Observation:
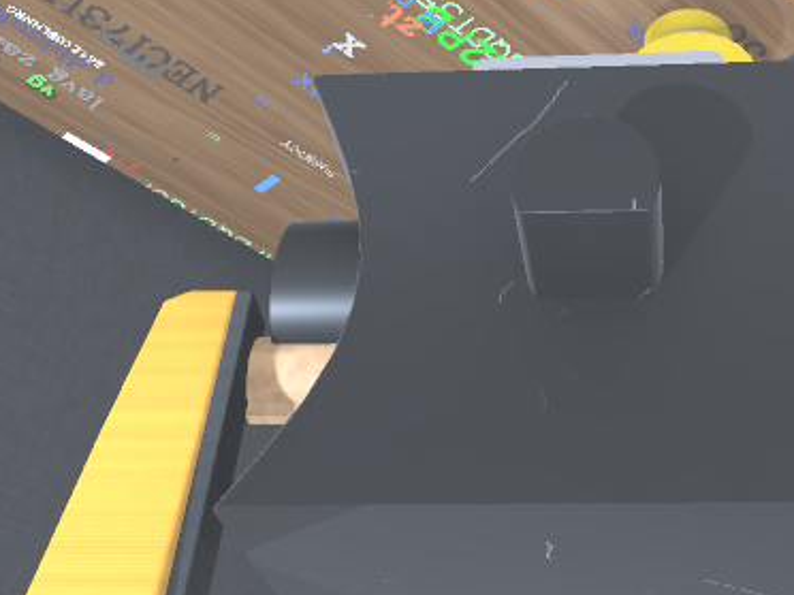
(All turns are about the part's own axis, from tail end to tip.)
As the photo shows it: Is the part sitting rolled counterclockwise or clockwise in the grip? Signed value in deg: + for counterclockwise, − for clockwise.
+4.2
